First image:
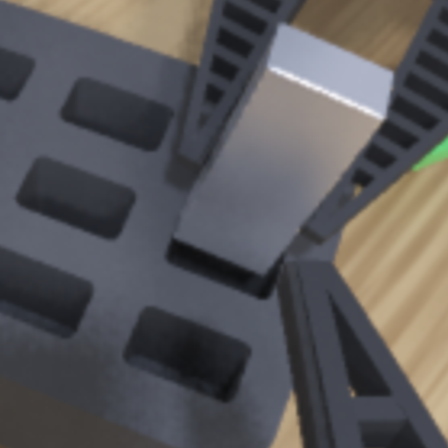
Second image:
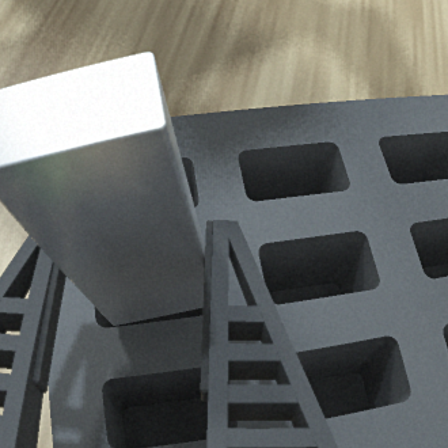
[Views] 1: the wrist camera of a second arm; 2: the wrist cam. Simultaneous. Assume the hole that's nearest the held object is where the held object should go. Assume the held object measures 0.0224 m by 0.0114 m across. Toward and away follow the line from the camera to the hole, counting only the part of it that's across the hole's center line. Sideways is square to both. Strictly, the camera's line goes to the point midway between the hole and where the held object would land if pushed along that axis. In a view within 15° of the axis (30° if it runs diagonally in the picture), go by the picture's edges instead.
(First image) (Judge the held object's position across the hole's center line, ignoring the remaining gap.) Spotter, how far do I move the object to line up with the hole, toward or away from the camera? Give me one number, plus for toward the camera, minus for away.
+2.1 mm
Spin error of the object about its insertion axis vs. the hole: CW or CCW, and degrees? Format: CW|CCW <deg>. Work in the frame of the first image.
CCW 2
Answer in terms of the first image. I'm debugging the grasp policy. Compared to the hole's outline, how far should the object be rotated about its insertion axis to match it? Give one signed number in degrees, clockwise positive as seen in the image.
2°
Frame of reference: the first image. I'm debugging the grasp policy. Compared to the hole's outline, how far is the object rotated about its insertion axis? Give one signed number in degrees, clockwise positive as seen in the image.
-2°
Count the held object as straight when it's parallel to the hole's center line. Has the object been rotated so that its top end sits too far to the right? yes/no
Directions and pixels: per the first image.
yes
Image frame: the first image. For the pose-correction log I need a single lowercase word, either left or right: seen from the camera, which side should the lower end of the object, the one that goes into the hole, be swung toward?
right
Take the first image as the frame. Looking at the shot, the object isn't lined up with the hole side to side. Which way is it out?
Left
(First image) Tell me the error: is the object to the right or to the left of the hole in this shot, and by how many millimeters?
To the left, 1.6 millimeters
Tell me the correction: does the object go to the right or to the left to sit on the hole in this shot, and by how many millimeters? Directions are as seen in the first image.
To the right, 1.6 millimeters
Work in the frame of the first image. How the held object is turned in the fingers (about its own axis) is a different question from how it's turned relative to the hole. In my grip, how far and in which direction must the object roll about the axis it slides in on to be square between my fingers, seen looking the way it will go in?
12° clockwise
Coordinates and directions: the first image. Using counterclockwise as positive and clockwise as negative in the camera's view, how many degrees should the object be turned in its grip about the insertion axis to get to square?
-12°
